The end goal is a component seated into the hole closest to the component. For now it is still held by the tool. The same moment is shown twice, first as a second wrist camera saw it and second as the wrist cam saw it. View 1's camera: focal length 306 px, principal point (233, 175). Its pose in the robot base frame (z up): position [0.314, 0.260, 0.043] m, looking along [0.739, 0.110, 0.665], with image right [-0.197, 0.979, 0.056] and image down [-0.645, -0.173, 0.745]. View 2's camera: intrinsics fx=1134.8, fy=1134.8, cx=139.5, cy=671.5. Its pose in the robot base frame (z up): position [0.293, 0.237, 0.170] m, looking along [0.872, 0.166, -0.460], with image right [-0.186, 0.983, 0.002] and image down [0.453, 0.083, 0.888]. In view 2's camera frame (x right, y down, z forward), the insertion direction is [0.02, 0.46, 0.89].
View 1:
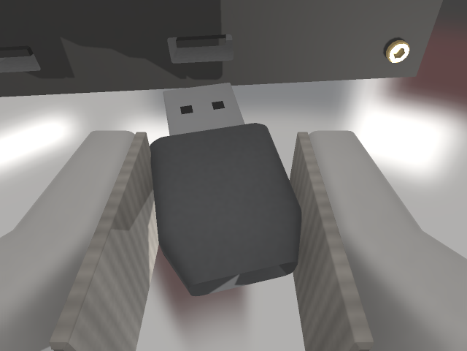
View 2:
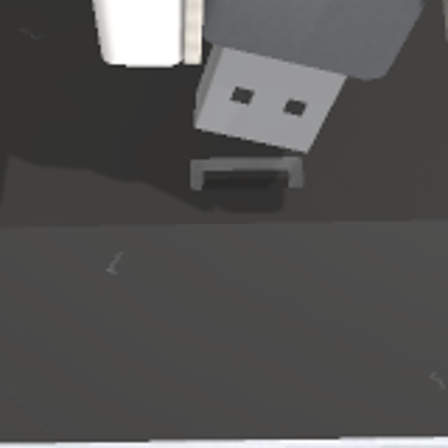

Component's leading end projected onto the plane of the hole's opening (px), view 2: (246, 203)
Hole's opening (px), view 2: (246, 173)
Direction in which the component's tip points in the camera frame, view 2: [-0.21, 0.23, 0.95]
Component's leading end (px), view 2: (252, 123)
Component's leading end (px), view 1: (197, 95)
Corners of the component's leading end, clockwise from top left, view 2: (196, 91), (309, 117), (307, 154), (193, 129)
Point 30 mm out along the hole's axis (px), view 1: (179, 137)
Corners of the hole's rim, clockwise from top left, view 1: (166, 37), (231, 34), (233, 60), (171, 63)
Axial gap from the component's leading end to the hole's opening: 9.8 mm
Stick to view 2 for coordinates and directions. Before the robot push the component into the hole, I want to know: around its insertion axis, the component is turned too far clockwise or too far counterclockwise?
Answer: Too far clockwise
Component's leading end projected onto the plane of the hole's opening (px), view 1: (202, 73)
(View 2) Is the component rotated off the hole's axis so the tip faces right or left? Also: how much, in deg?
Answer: Left, 14 deg
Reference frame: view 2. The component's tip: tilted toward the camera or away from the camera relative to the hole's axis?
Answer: Away
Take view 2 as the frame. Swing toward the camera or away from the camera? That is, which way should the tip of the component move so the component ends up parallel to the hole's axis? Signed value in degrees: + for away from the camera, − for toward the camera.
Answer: -12
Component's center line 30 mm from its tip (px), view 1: (236, 249)
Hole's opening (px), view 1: (200, 49)
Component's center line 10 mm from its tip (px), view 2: (284, 48)
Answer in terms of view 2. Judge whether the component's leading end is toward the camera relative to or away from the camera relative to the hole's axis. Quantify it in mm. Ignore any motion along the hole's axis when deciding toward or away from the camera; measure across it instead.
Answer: Toward, 4.8 mm
